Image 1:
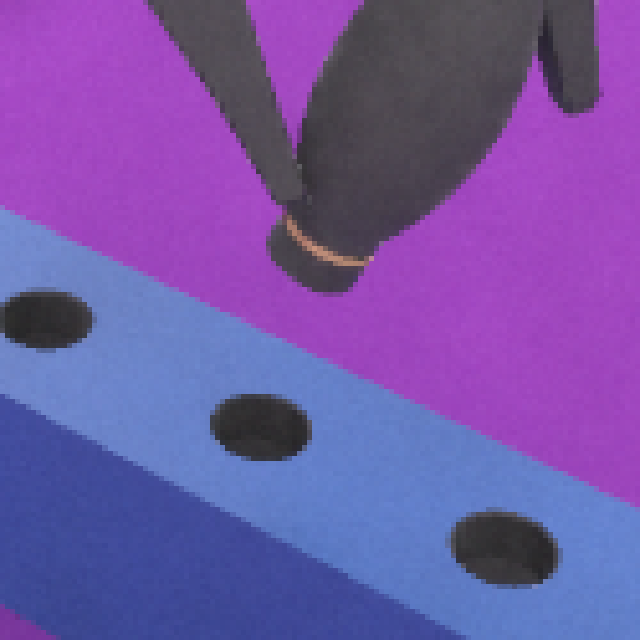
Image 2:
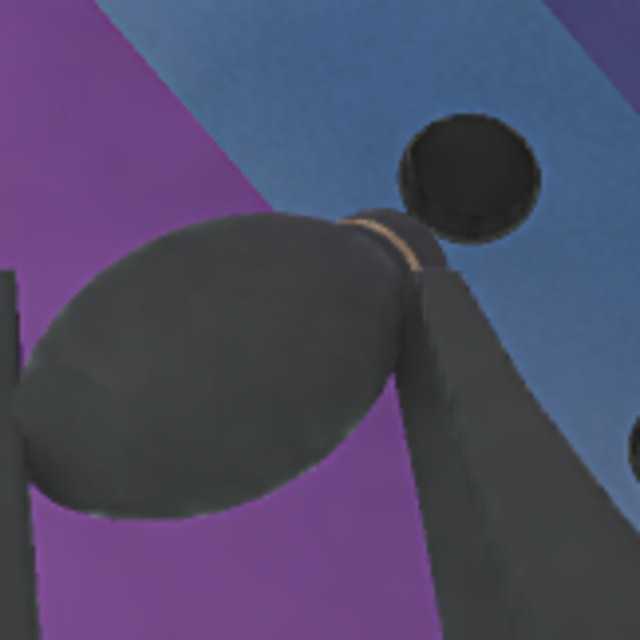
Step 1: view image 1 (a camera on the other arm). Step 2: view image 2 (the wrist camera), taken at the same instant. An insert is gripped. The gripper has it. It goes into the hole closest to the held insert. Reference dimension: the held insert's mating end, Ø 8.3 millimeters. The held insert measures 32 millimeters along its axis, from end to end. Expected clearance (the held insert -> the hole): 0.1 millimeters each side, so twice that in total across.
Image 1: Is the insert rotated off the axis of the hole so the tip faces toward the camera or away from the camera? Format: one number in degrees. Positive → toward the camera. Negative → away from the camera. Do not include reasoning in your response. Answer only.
+6

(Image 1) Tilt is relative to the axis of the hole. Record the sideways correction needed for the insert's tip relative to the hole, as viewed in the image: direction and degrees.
Right, 22°

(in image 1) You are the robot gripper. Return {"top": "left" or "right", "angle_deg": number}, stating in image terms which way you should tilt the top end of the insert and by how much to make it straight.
{"top": "left", "angle_deg": 22}

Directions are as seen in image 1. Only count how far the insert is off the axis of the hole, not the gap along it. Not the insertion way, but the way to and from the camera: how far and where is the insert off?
1.1 mm too far from the camera

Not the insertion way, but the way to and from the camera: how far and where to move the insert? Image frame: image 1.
1.1 mm closer to the camera
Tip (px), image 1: (309, 263)
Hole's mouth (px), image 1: (261, 426)
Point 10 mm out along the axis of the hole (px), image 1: (269, 338)
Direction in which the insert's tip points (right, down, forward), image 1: [-0.38, 0.77, 0.51]
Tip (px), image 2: (390, 272)
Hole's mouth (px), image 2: (468, 179)
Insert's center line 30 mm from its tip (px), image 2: (92, 427)
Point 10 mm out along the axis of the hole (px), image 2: (453, 230)
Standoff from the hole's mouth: 17.6 mm
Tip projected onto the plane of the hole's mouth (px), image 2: (423, 179)
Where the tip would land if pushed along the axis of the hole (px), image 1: (292, 422)

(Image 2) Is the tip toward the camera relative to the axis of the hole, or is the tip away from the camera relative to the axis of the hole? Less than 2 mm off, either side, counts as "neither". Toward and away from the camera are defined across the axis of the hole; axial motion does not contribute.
neither

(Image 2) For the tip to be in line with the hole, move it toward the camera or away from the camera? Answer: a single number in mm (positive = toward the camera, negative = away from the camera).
+0.9

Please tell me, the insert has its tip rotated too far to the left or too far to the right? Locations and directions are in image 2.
Too far to the right.

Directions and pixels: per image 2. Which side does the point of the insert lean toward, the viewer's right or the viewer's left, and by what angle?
The viewer's right, 22°
